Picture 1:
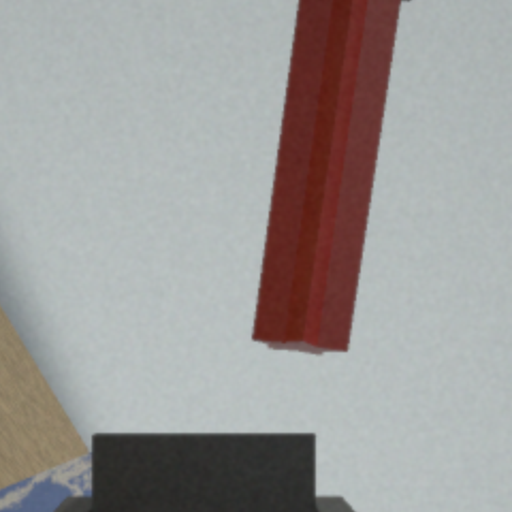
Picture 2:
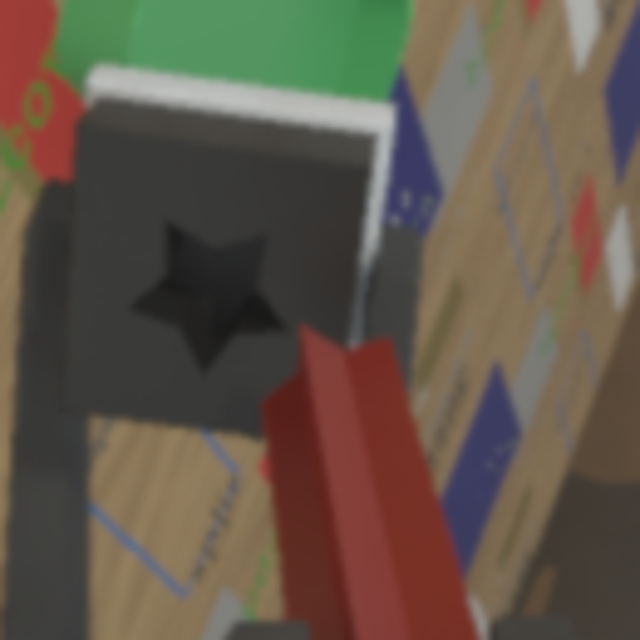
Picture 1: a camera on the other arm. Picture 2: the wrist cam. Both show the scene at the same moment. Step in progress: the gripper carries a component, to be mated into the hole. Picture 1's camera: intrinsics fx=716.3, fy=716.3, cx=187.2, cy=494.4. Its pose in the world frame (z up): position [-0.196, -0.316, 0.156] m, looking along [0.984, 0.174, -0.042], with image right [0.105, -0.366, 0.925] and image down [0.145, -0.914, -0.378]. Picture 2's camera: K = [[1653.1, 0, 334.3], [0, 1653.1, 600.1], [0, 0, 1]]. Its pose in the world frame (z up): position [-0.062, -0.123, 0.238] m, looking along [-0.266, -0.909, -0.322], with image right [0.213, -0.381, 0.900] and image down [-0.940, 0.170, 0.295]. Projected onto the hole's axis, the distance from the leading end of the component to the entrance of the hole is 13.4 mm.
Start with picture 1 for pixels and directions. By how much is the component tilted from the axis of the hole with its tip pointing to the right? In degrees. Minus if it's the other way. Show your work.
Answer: Tip at [298, 347]
50 mm back along its center line: [346, 13]
If it were straight, that would be at [300, 13]
The difference has a component of 45.6 px to the right
At about 6.71 px/mm, that's 45.6 / 6.71 = 6.8 mm
Its back end leans asin(6.8 / 50) = 8° that way, so its tip points to the left
Answer: -8
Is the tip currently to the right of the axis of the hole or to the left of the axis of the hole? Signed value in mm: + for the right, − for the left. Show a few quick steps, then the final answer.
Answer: Tip at [298, 347], hole at [203, 433]
Gap along the axis ≈ 13.4 mm
Pushed straight in, it lands at [297, 433]
Its miss has a component of 94.0 px to the right
Scale that way ≈ 6.22 px/mm
Offset = 94.0 / 6.22 = 15.1 mm
Answer: 15.1
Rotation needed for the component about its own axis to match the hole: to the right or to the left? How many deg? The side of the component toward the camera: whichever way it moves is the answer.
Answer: 2° right
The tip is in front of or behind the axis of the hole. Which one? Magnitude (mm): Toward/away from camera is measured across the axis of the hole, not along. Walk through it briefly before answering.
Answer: Picture 1: tip at [298, 347], hole at [203, 433]
Picture 2: tip at [335, 388], hole at [210, 294]
Let g be the gap along the axis, d the offset away from picture 1's camera, and s the offset to the right in picture 1
s ≈ 15.1 mm
In picture 1 it looks 13.4 mm out along the axis: 1.0 g - 0.01 d = 13.4
In picture 2 it looks 4.1 mm out along the axis: 0.33 g - 0.93 d - 0.18 s = 4.1
Solving: g = 13.4 mm, d = -2.6 mm
Answer: 2.6 mm in front
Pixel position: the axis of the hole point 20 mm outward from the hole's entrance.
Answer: [203, 309]
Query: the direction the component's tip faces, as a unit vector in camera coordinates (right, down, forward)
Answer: [-0.13, 0.99, 0.09]
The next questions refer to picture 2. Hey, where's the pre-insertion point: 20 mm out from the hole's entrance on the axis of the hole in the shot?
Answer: [186, 358]
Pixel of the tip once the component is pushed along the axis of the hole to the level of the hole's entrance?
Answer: [341, 344]
